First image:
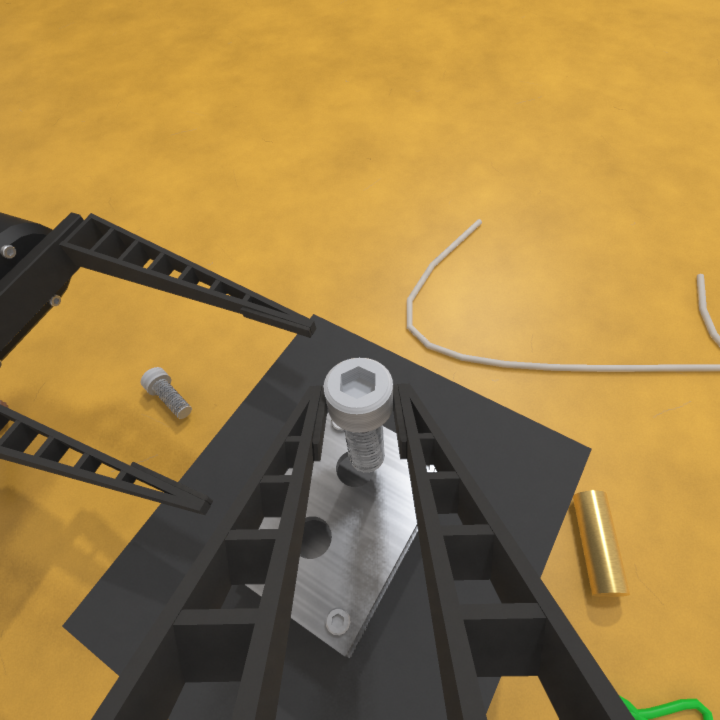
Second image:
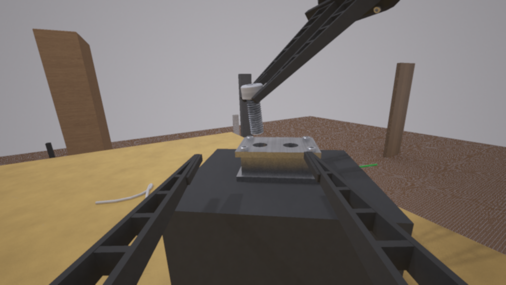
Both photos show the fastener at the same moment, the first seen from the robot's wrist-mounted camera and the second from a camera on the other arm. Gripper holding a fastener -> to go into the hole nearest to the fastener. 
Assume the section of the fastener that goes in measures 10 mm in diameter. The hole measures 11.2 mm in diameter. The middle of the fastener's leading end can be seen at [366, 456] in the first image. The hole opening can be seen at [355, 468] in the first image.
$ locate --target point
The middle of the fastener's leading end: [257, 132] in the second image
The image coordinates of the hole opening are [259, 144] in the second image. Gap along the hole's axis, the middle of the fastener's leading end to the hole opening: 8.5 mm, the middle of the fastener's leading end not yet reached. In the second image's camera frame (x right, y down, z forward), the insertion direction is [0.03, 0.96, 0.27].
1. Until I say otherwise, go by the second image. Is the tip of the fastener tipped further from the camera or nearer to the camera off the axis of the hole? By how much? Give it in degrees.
4° further
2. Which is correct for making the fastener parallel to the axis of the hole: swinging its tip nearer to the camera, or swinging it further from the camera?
Nearer
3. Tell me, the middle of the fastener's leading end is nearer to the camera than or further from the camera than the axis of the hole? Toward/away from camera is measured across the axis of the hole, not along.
Further
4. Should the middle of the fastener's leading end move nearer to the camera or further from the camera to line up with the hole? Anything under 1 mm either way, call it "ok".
Nearer
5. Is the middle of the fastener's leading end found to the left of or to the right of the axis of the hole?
Left
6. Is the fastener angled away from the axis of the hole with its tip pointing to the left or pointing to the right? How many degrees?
5° right
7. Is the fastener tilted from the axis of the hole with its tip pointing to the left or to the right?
Right
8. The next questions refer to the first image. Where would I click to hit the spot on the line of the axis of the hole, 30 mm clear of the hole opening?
[349, 425]
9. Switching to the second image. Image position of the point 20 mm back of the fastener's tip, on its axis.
[254, 106]
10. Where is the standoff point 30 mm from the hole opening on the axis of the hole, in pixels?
[259, 104]
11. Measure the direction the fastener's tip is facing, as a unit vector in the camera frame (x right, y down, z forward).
[0.12, 0.93, 0.34]
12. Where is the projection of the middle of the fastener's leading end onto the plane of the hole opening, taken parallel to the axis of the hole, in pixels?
[257, 143]
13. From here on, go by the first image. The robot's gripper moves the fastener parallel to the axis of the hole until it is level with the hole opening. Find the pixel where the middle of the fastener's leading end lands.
[367, 467]
